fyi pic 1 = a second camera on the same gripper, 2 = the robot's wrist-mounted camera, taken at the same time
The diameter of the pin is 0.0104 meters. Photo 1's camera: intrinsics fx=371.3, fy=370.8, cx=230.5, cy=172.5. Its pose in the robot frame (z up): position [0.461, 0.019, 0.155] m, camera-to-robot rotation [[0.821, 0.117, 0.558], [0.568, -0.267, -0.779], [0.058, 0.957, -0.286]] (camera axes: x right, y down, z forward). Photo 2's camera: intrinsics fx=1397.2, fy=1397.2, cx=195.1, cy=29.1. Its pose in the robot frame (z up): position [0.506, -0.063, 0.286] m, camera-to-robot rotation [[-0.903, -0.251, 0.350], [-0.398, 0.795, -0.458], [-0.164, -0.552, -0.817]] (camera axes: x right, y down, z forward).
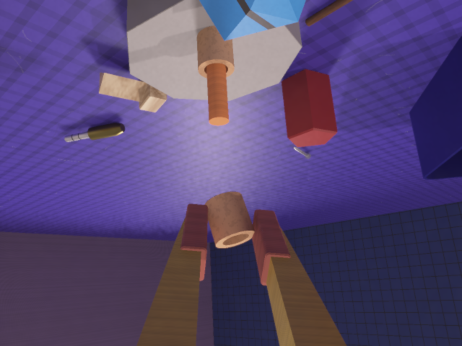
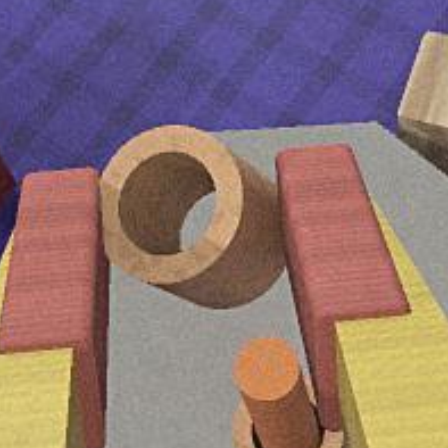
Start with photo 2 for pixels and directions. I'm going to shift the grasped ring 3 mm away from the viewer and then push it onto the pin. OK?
Not yet. That move goes the wrong way. Swing the grasped ring's rear end 15.2° to the right and 8.9° away from the viewer, pivoting on its leading end. Shift the grasped ring 3 mm toward the viewer. Then slide it straight on.
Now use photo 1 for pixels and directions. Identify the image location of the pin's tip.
(218, 121)
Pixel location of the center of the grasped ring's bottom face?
(222, 200)
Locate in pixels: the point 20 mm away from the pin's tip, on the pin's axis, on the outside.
(220, 158)
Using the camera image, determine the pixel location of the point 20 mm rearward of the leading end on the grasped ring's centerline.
(235, 238)
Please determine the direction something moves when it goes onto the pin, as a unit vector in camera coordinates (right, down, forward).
[-0.06, -0.96, 0.29]
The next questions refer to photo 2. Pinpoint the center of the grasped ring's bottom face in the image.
(225, 236)
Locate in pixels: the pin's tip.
(266, 368)
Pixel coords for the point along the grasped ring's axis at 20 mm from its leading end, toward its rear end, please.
(168, 204)
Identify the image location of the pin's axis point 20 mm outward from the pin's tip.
(249, 319)
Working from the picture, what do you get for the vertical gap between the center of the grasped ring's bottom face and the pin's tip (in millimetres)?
41 mm
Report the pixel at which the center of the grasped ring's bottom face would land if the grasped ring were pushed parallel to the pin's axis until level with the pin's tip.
(262, 348)
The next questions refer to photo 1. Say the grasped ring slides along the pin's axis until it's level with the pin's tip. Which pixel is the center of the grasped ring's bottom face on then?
(218, 124)
